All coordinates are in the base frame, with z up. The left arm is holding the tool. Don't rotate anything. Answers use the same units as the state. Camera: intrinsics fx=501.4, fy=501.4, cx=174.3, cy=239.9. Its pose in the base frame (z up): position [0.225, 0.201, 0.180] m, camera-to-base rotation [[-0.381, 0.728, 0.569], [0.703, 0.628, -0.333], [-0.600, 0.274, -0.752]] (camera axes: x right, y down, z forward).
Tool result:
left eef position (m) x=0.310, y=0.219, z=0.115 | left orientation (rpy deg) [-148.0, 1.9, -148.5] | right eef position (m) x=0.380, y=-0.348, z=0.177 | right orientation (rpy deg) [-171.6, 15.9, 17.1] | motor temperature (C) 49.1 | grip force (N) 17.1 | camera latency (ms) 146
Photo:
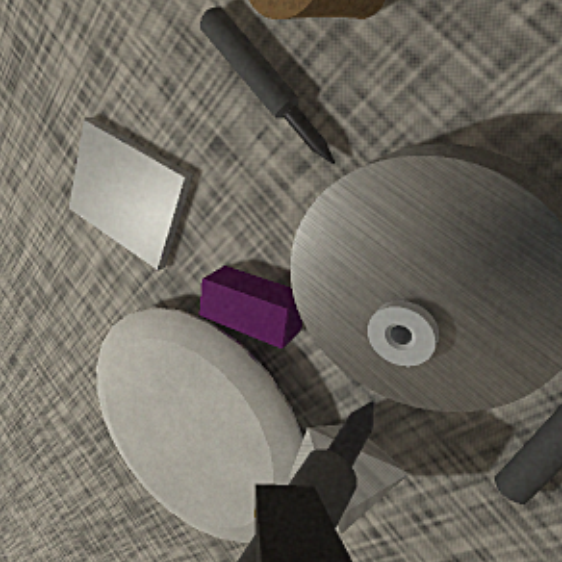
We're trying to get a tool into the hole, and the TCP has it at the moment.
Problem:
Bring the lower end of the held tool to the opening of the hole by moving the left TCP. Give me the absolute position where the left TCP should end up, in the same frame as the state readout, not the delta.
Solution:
x=0.311, y=0.217, z=0.078
